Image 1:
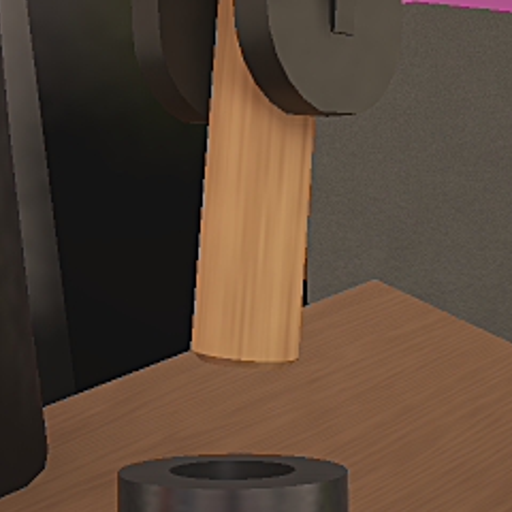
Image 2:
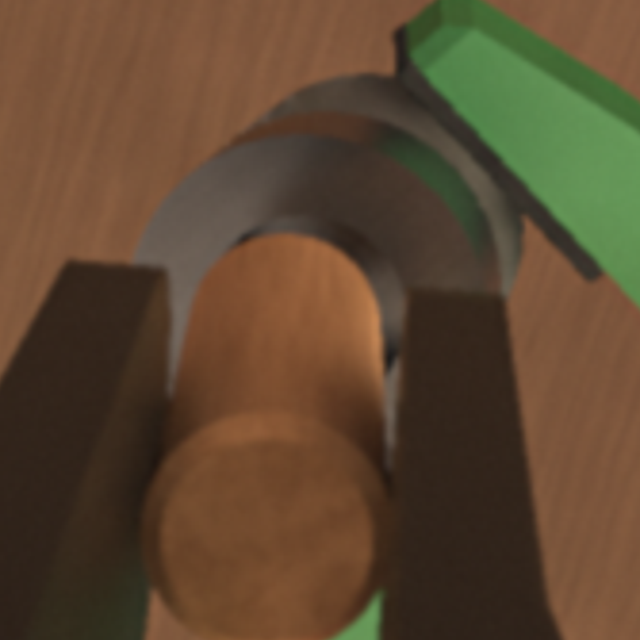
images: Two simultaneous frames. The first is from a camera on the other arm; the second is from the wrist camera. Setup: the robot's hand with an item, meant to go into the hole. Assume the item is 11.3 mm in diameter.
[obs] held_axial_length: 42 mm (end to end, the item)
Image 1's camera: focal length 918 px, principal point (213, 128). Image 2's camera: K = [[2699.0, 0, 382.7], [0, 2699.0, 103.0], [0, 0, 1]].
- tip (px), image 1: (243, 361)
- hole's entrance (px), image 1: (232, 469)
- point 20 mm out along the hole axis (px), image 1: (229, 270)
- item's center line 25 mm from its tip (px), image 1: (261, 126)
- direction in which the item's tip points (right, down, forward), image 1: [-0.08, 0.99, -0.10]
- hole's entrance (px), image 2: (305, 315)
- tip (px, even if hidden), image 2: (284, 323)
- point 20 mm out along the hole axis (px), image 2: (251, 388)
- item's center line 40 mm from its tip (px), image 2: (268, 527)
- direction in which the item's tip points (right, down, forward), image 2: [-0.02, -0.15, 0.99]
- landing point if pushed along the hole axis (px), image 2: (310, 289)
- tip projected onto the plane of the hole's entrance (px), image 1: (245, 467)
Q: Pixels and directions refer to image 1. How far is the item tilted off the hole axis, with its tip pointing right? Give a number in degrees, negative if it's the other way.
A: -5.3
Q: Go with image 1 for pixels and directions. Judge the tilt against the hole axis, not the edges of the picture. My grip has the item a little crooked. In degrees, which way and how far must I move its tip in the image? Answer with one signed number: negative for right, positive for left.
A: -5.3°
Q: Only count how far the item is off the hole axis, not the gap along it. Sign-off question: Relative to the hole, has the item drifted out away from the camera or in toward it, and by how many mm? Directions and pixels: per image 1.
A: Out away from the camera, 1.0 mm
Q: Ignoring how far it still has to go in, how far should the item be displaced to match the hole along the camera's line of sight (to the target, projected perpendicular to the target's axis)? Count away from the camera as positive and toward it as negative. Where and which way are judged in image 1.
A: -1.0 mm
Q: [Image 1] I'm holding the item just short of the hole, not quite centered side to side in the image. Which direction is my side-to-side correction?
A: Leftward.
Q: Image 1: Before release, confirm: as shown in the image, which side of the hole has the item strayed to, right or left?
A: Right
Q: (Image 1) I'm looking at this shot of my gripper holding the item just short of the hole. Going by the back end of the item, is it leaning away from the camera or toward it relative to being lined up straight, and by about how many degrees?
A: Toward the camera, 6.1°
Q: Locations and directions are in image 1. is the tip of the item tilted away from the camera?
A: yes
